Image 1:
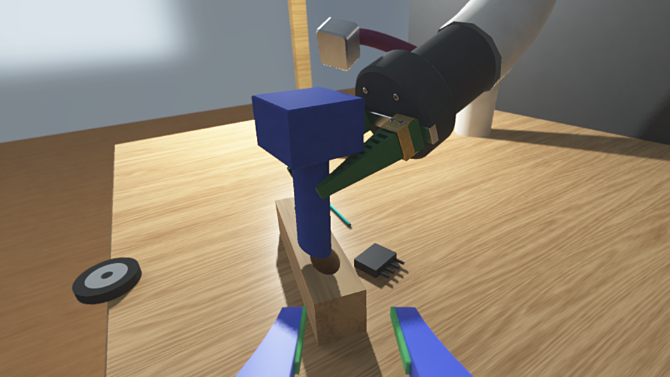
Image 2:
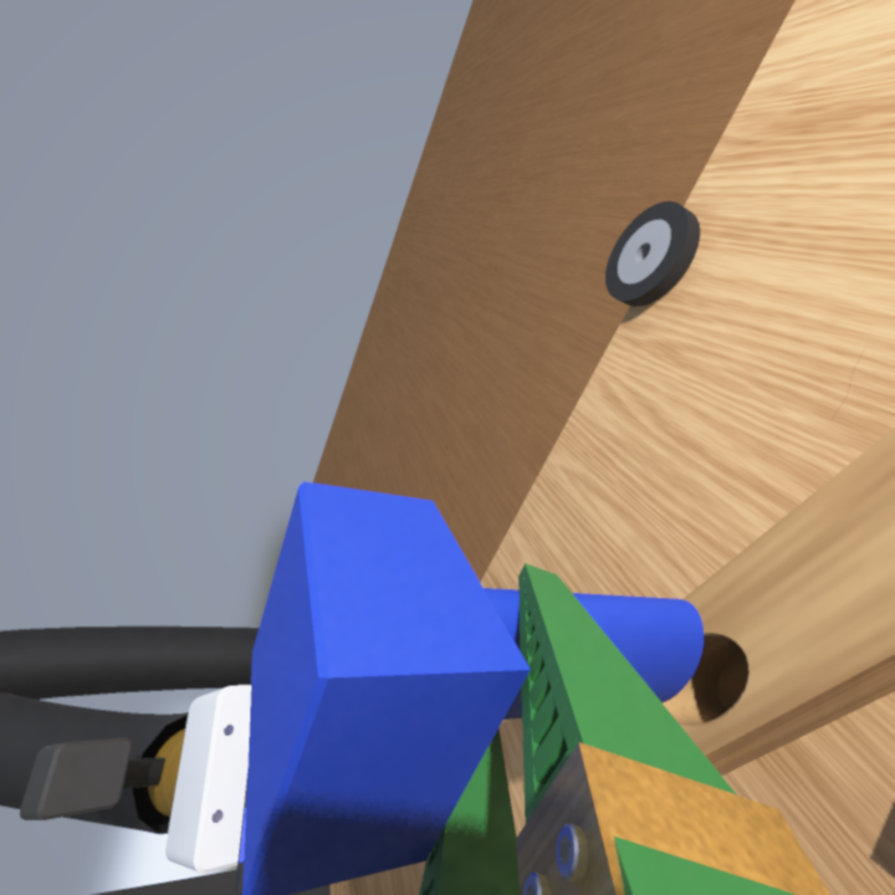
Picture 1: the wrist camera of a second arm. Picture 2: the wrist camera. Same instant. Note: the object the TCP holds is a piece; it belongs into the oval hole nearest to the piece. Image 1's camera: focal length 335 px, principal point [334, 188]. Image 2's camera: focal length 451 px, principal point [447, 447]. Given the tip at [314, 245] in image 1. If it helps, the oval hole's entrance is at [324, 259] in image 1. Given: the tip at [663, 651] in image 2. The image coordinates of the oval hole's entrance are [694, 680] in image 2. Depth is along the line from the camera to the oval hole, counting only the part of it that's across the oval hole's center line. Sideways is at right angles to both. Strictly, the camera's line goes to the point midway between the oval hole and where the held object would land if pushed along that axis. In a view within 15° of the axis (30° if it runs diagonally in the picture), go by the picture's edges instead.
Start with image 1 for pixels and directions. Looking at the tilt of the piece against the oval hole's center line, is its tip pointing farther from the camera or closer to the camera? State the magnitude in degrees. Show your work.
If it were straight, the piece would be seen about 54° from end-on
It's seen about 54° from end-on
Its tail end leans 54 - 54 = 0°
Final answer: 0°
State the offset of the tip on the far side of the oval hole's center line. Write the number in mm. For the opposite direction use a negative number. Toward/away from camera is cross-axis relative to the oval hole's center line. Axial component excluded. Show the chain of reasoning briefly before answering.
Image 1: tip at [314, 245], oval hole at [324, 259]
Image 2: tip at [663, 651], oval hole at [694, 680]
Let g be the gap along the axis, d the offset away from image 1's camera, and s the offset to the right in image 1
s ≈ -7.5 mm
In image 1 it looks 10.8 mm out along the axis: 0.79 g + 0.62 d + 0.01 s = 10.8
In image 2 it looks 6.9 mm out along the axis: 0.58 g - 0.8 d - 0.16 s = 6.9
Solving: g = 12.3 mm, d = 1.8 mm
Final answer: 1.8
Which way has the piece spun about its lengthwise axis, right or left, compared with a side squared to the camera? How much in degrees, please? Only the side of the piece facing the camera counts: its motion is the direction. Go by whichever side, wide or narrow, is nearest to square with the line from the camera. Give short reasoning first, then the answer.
Across its tip, its midline runs from [303, 250] to [324, 241]
Square to the camera, that would run from [301, 246] to [326, 244]
So it's rolled about 29° right
Final answer: 29° right
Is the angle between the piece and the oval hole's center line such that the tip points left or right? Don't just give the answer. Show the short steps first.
Tip at [314, 245]
50 mm back along its center line: [311, 188]
If it were straight, that would be at [308, 187]
The difference has a component of 2.3 px right
At about 1.41 px/mm, that's 2.3 / 1.41 = 1.6 mm
Its tail end leans asin(1.6 / 50) = 2° that way, so its tip points left
Final answer: Left
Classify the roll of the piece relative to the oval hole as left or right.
Right
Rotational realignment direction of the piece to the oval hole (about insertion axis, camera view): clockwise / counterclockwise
clockwise
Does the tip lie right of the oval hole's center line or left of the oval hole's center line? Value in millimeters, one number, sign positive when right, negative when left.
-7.5
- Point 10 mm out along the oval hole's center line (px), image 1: [324, 248]
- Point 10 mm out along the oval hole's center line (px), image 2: [673, 680]
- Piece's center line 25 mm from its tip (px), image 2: [604, 653]
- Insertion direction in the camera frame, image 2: [0.88, 0.21, 0.43]
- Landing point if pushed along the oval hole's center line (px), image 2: [689, 652]
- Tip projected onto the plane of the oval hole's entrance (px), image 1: [315, 258]
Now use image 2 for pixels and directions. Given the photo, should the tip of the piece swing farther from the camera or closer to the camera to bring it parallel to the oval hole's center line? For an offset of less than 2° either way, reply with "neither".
neither
